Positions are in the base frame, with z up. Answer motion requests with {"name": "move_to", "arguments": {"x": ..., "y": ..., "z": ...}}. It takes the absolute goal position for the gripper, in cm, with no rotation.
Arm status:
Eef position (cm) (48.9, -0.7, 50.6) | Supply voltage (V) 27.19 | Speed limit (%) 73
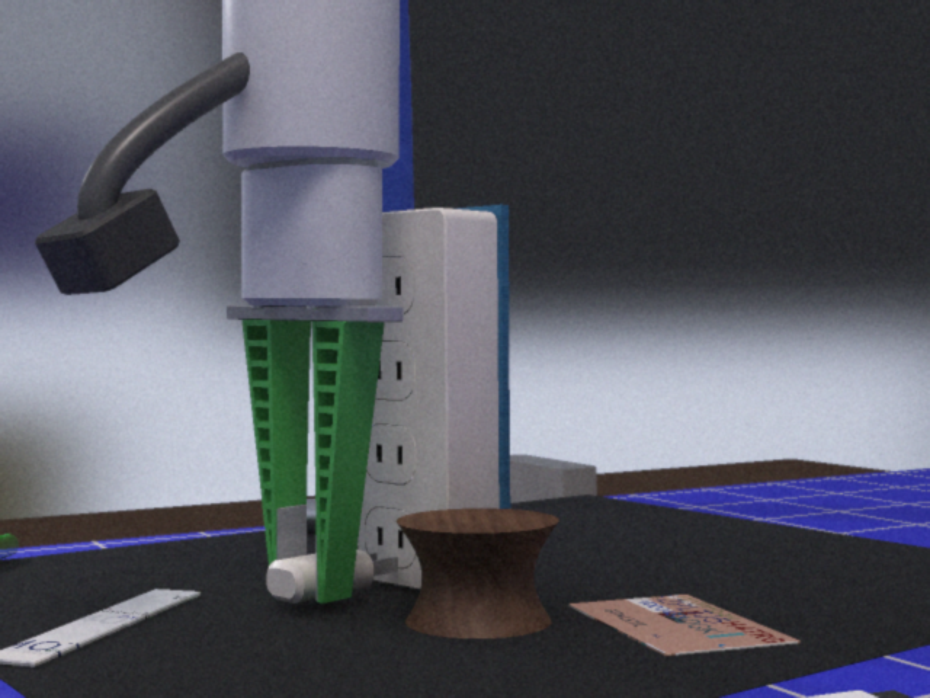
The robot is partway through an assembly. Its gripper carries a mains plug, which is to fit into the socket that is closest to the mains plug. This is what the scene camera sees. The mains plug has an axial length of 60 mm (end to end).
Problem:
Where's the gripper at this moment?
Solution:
(48.9, -0.7, 50.6)
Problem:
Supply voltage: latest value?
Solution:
27.19 V
